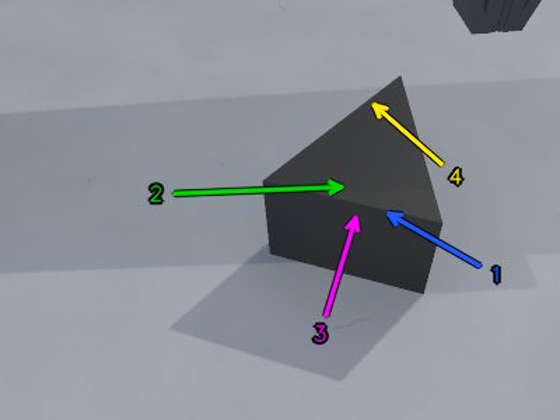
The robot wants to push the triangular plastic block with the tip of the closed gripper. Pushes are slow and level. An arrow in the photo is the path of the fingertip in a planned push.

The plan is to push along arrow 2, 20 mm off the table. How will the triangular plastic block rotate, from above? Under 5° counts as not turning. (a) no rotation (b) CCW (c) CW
b
